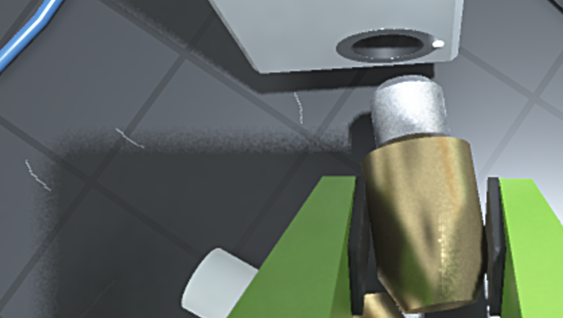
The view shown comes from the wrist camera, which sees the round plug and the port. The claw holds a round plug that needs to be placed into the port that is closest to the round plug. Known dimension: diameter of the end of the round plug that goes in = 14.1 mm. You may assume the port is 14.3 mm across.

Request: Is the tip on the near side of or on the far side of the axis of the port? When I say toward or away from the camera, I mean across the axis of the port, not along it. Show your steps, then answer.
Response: Tip at x=404, y=85, port at x=387, y=46
Gap along the axis ≈ 8.9 mm
Pushed straight in, it lands at x=401, y=40
Its miss has a component of 5.4 px to the near side
Scale that way ≈ 1.72 px/mm
Offset = 5.4 / 1.72 = 3.1 mm
Answer: Near side

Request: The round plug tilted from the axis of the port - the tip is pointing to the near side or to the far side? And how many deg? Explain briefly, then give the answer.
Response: If it were straight, the round plug would be seen about 74° from end-on
It's seen about 69° from end-on
Its rear end leans 74 - 69 = 5° to the near side, so its tip points to the far side
Answer: Far side, 5°

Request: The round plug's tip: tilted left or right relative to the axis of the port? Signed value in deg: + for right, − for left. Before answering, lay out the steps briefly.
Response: Tip at x=404, y=85
30 mm back along its center line: x=429, y=237
If it were straight, that would be at x=414, y=241
The difference has a component of 14.8 px right
At about 5.39 px/mm, that's 14.8 / 5.39 = 2.7 mm
Its rear end leans asin(2.7 / 30) = 5° that way, so its tip points left
Answer: -5
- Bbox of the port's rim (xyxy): [351, 34, 423, 58]
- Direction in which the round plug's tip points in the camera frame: [-0.16, -0.97, 0.19]
